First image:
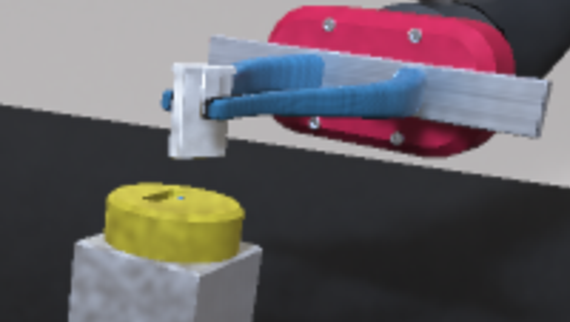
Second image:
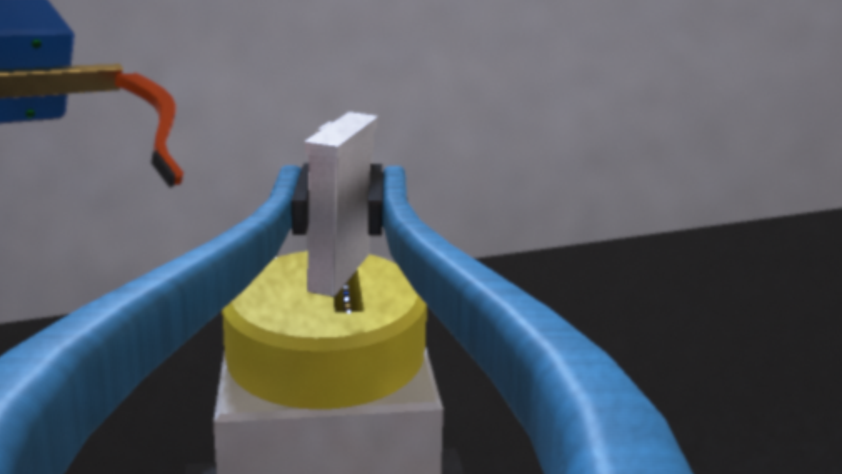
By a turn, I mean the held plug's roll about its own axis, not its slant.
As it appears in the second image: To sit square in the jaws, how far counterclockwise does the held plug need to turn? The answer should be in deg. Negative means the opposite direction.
+18
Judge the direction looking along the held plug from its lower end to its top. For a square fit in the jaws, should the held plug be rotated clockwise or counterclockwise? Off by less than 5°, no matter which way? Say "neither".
clockwise
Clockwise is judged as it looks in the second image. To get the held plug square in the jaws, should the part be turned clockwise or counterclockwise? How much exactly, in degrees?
18° counterclockwise
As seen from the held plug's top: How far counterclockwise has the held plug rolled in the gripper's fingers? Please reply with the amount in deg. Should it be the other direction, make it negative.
-18
